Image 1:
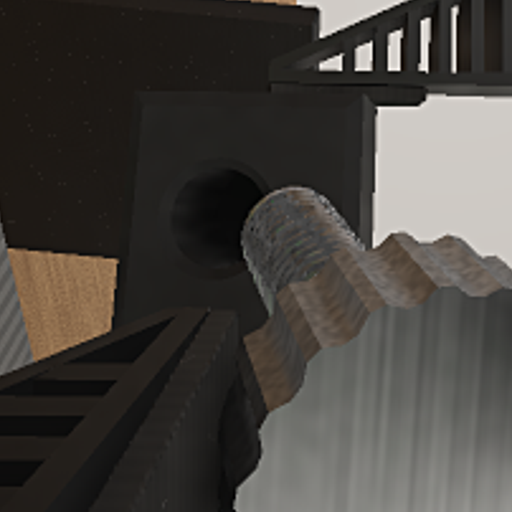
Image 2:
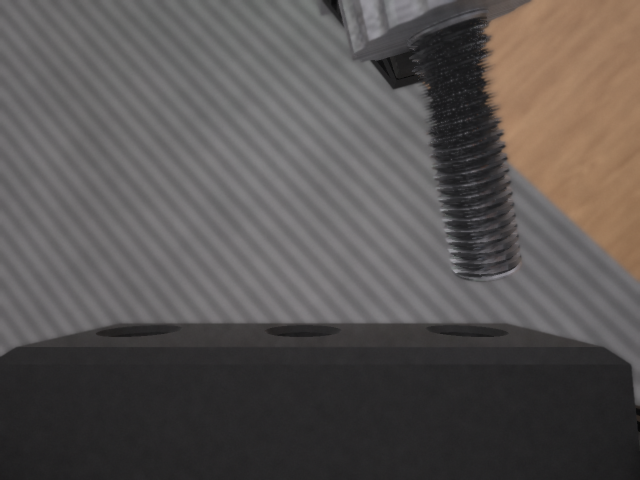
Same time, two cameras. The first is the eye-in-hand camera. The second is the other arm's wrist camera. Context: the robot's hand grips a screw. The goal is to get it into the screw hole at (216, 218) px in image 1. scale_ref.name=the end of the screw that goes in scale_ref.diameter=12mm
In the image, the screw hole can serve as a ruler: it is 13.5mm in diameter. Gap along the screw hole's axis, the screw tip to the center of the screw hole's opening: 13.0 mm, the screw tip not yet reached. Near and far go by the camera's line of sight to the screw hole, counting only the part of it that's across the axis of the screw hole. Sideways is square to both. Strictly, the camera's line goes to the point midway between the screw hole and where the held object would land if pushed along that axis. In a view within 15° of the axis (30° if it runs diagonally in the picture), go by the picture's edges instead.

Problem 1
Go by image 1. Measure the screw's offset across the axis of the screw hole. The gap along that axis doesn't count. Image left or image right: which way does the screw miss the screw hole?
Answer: Image right

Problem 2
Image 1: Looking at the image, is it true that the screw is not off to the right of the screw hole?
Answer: No

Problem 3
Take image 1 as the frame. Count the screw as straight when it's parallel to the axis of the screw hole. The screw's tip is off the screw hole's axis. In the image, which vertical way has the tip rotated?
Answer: Up

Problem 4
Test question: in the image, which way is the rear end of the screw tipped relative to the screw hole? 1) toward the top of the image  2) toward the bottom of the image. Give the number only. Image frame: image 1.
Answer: 2

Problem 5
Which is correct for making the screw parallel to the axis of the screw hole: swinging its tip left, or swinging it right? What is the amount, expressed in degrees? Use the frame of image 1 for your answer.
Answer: Right, 22°

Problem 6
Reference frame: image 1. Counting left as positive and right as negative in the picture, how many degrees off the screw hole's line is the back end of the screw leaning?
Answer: -22°

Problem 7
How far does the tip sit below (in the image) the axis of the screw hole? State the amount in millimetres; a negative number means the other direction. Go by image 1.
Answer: 1.0

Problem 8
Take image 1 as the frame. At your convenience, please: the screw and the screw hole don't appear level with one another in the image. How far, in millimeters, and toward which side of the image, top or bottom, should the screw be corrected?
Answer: Toward the top, 1.0 mm
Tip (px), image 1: (289, 231)
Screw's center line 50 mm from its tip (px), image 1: (438, 482)
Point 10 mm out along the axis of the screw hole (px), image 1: (197, 221)
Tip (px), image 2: (485, 267)
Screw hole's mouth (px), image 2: (465, 330)
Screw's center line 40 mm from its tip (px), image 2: (445, 25)
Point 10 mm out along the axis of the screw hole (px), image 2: (463, 282)
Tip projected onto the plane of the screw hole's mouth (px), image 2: (489, 341)
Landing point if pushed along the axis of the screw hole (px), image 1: (304, 225)

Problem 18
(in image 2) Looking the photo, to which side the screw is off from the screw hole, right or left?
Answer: Right
